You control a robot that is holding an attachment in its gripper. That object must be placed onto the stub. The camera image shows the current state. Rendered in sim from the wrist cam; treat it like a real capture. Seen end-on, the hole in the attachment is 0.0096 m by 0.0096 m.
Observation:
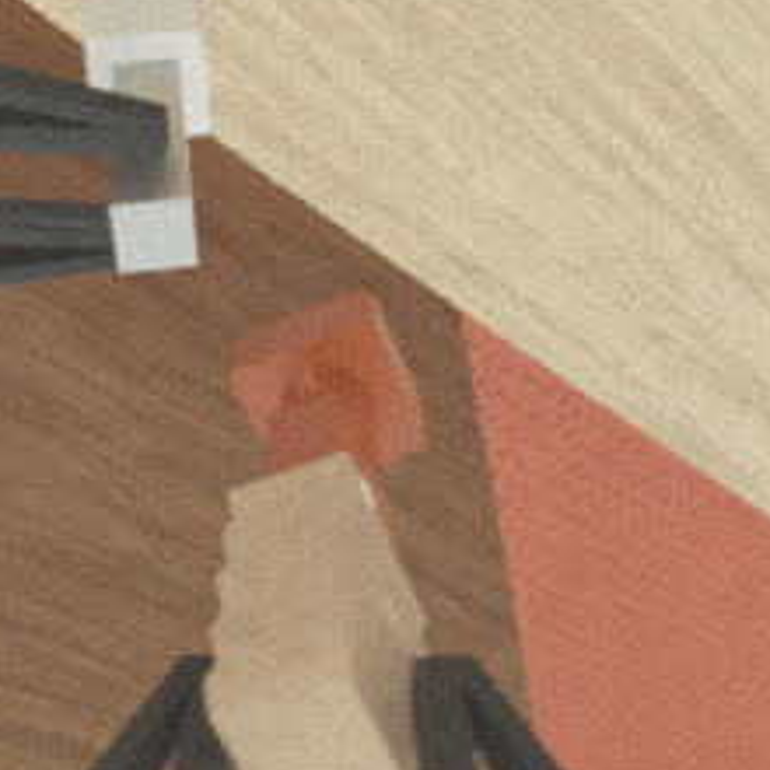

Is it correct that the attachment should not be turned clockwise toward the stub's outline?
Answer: No
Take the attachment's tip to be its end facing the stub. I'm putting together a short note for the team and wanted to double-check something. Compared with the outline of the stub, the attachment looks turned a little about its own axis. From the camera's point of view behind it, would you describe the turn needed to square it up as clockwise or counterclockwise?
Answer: Clockwise
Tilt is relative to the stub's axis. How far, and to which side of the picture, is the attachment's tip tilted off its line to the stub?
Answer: 5.8° to the right
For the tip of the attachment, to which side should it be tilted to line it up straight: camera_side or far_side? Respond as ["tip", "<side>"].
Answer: ["tip", "camera_side"]
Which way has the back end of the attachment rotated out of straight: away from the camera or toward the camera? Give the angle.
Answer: Toward the camera, 12.0°
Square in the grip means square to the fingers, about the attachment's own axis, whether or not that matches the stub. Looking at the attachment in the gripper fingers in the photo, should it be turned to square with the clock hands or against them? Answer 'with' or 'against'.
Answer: with
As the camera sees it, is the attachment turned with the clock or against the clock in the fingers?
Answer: against
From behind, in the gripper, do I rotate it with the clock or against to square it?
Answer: with
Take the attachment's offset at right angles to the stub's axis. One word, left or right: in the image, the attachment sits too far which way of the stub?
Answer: right
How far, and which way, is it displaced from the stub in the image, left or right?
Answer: 18.9 mm right
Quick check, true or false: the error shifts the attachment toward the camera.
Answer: False
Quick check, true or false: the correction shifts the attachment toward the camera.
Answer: True
